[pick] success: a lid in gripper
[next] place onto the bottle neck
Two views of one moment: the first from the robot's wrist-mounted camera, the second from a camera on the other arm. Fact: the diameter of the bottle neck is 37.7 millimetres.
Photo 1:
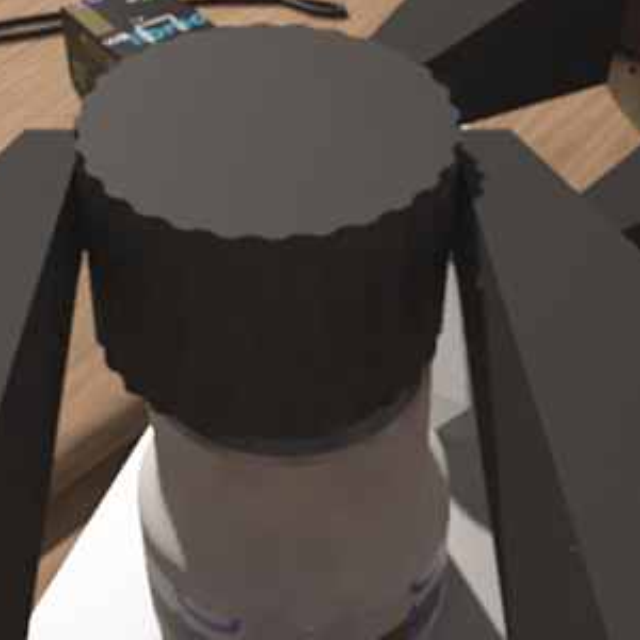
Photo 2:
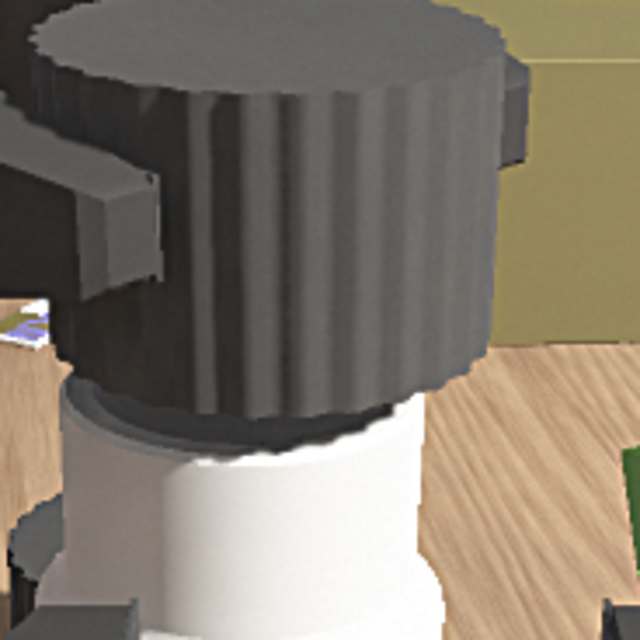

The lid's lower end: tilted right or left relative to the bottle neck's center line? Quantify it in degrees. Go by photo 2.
Right, 1.3°

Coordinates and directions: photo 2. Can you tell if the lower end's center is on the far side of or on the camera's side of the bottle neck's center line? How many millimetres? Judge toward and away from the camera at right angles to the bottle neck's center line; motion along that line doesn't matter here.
0 mm

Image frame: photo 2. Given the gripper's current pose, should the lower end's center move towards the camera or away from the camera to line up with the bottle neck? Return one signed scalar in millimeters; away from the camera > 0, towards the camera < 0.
0
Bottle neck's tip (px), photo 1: (288, 350)
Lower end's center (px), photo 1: (268, 307)
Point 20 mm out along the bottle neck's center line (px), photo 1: (283, 231)
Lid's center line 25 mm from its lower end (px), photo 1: (267, 150)
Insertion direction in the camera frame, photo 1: [0.04, 0.83, 0.56]
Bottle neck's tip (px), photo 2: (242, 385)
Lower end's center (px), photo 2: (271, 329)
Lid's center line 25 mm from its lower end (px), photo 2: (269, 83)
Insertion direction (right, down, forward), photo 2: [-0.04, 0.88, 0.47]
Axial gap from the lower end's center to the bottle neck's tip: 6 mm
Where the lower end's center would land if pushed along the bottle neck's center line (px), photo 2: (270, 384)
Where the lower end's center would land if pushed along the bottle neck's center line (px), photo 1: (269, 341)

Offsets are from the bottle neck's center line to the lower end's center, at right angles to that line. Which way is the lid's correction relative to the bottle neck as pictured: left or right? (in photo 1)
Right
